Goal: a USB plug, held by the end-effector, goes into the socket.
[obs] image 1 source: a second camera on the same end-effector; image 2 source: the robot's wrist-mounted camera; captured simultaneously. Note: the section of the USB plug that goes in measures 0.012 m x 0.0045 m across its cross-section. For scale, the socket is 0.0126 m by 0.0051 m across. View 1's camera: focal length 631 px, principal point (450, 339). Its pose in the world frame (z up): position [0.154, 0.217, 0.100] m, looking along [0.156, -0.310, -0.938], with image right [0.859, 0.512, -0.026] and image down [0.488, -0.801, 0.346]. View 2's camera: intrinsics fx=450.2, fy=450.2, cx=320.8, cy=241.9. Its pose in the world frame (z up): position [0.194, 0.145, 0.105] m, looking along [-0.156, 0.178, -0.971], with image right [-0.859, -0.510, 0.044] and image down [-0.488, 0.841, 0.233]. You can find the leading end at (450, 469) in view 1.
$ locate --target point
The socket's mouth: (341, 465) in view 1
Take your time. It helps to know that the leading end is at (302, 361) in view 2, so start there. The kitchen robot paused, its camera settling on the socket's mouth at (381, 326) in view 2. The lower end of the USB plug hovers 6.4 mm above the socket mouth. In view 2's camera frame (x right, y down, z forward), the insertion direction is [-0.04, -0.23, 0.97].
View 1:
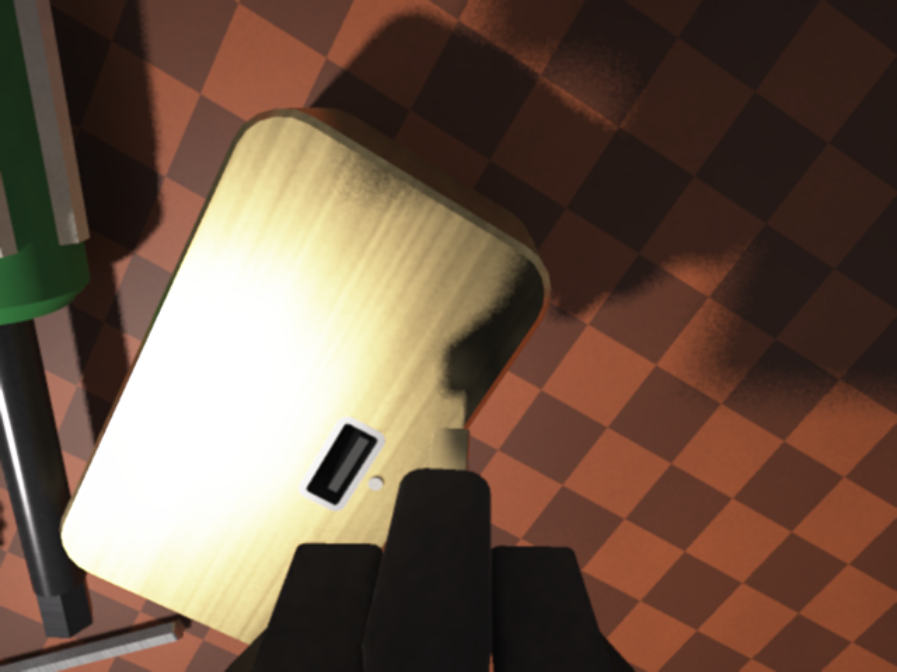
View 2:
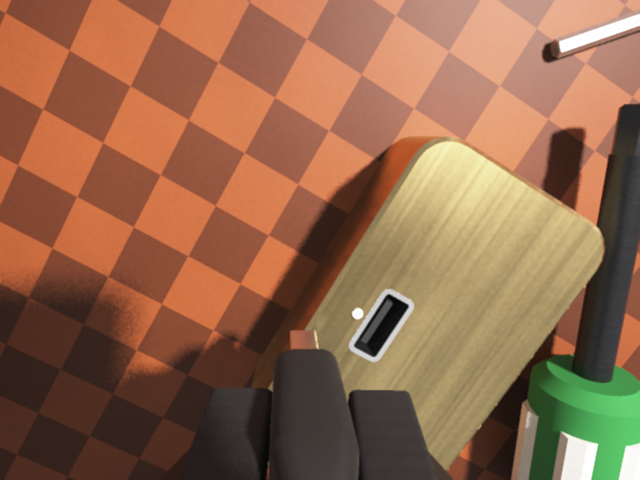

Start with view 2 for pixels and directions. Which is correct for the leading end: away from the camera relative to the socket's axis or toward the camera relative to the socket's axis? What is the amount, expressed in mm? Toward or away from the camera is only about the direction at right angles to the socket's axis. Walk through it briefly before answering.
View 2: leading end at (302, 361), socket at (381, 326)
View 1: leading end at (450, 469), socket at (341, 465)
Let g be the gap along the axis, d the offset away from view 2's camera, and s the offset to the right in view 2
s ≈ -15.6 mm
In view 2 it looks 0.5 mm out along the axis: 0.44 g + 0.88 d + 0.18 s = 0.5
In view 1 it looks -3.6 mm out along the axis: 0.55 g - 0.71 d + 0.43 s = -3.6
Solving: g = 6.4 mm, d = 0.6 mm
Final answer: Away, 0.6 mm
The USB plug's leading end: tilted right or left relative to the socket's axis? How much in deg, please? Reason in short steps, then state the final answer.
Leading end at (302, 361)
20 mm back along its center line: (308, 430)
If it were straight, that would be at (302, 433)
The difference has a component of 5.8 px right
At about 7.4 px/mm, that's 5.8 / 7.4 = 0.8 mm
Its back end leans asin(0.8 / 20) = 2° that way, so its leading end points left
Final answer: Left, 2°
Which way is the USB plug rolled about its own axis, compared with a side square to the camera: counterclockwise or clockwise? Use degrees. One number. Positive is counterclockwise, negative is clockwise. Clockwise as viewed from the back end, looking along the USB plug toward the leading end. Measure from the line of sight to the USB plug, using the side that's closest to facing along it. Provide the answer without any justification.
-5
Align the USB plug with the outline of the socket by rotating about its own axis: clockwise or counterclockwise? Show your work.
Across its leading end, its midline runs from (289, 361) to (314, 361)
Matched to the socket, that would run from (291, 355) to (313, 366)
So it's rolled about 29° counterclockwise
Final answer: Clockwise
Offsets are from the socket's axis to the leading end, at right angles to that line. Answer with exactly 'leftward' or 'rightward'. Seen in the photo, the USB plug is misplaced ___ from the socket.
leftward
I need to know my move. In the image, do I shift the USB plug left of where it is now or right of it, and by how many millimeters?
Right of it, 15.6 mm
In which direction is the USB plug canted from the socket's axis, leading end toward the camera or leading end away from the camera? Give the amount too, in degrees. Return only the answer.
Away, 1°
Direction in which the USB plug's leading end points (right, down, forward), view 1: [0.06, -0.37, 0.93]
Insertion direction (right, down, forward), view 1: [0.03, -0.35, 0.94]
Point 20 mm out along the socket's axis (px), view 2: (404, 381)
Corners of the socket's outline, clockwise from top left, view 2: (387, 292), (410, 305), (374, 358), (352, 346)
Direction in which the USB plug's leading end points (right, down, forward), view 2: [-0.08, -0.21, 0.98]
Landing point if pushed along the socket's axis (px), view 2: (302, 345)
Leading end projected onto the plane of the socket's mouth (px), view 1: (451, 443)
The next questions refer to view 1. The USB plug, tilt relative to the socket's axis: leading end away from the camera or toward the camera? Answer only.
Toward
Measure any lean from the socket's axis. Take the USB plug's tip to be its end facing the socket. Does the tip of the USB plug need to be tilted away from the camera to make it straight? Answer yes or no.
yes
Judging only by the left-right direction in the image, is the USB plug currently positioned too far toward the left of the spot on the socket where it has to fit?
No
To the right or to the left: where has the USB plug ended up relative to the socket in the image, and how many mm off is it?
To the right, 14.1 mm
